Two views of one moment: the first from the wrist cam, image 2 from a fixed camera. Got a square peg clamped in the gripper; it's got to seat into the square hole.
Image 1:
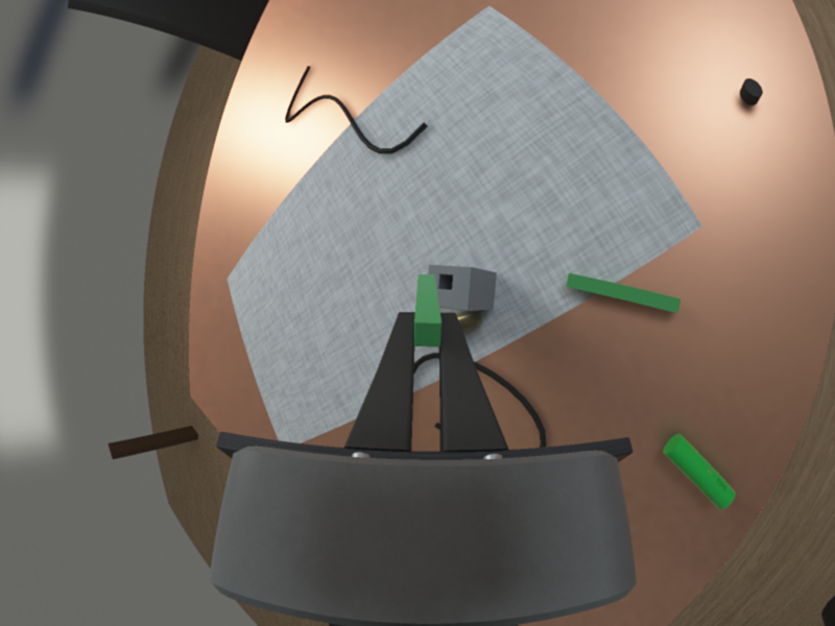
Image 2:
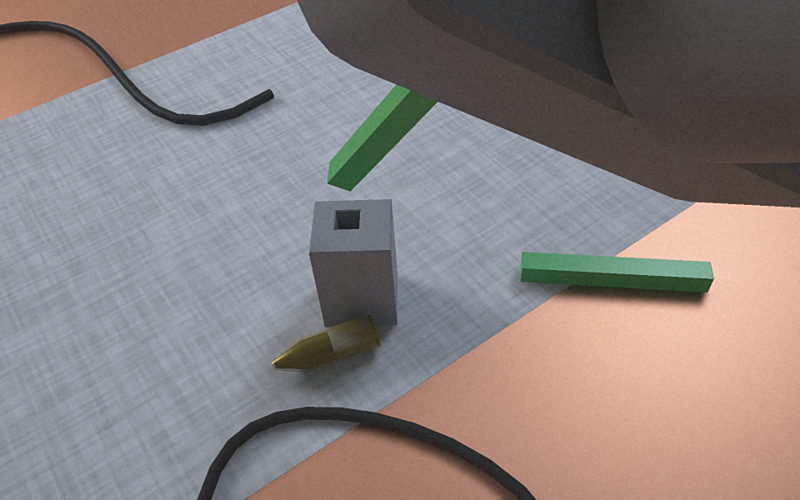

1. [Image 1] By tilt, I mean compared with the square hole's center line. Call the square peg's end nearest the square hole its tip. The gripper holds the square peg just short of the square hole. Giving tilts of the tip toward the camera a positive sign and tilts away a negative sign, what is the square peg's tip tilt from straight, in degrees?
-33°
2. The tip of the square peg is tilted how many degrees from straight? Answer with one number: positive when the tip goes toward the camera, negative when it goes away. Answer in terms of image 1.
-33°
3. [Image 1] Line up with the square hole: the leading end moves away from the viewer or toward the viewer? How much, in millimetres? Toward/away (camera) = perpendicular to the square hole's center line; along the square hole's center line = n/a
Toward, 0.4 mm
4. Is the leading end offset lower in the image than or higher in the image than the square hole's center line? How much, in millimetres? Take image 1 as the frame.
Lower, 1.0 mm
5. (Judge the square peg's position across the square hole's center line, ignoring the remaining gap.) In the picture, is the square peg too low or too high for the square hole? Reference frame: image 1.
It's too low in the picture.
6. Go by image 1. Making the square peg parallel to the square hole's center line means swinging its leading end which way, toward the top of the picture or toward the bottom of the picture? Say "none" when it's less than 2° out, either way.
Down
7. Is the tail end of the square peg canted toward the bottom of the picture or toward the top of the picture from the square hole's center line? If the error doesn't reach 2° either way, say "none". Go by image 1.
Down
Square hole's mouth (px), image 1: (445, 282)
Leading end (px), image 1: (426, 282)
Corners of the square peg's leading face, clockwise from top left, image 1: (418, 274), (434, 274), (433, 290), (417, 289)
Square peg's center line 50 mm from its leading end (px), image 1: (426, 309)
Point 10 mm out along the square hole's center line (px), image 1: (438, 281)
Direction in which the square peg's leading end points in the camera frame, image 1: [0.02, -0.32, 0.95]
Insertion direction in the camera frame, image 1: [0.53, -0.04, 0.84]
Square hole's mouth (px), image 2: (347, 219)
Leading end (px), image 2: (339, 177)
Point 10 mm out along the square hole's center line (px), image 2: (344, 201)
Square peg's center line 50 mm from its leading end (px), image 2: (408, 102)
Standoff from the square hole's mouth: 23.4 mm
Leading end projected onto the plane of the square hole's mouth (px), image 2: (346, 221)
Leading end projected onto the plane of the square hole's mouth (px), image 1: (444, 283)
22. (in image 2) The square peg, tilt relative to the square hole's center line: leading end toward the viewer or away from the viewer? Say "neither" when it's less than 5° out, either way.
Away
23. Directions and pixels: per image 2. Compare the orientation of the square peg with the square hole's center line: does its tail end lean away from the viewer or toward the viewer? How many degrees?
Toward, 21°
